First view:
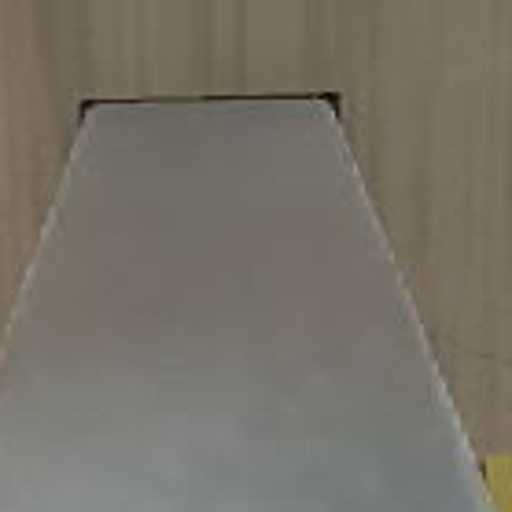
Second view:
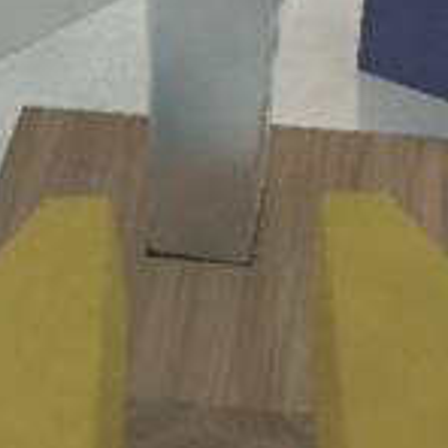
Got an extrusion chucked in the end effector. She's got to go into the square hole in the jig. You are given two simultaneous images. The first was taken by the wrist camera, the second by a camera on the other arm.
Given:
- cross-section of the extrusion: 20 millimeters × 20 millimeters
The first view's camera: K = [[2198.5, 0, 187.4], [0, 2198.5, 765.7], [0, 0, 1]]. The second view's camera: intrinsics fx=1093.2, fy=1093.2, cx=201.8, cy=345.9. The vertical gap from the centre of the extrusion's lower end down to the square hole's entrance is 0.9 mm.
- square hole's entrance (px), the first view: (212, 230)
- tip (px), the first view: (211, 228)
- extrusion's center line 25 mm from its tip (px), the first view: (212, 292)
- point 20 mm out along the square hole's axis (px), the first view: (234, 277)
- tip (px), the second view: (206, 219)
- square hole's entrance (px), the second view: (206, 221)
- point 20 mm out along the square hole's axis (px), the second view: (201, 148)
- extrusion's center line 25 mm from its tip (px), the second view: (212, 126)
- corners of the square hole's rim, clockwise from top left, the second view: (163, 178), (265, 187), (251, 266), (144, 256)
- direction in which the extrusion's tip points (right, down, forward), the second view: [-0.03, 0.57, 0.82]
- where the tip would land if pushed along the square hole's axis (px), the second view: (207, 222)
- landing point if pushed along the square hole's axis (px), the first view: (210, 226)

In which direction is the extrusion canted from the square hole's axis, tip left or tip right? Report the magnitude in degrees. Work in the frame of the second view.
4 deg left

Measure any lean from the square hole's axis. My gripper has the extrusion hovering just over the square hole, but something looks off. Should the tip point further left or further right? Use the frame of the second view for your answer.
Further right.

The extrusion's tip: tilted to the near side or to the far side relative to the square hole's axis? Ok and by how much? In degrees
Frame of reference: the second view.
1 deg to the far side

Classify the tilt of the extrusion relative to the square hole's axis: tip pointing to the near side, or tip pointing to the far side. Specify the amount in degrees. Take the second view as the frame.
1 deg to the far side

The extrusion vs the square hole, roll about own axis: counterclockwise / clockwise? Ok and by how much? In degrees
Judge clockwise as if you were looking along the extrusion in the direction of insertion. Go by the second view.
0 deg

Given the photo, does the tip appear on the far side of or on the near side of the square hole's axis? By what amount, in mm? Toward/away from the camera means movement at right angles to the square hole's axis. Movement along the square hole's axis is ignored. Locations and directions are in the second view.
0.3 mm to the near side

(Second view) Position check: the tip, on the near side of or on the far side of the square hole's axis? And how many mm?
0.3 mm to the near side
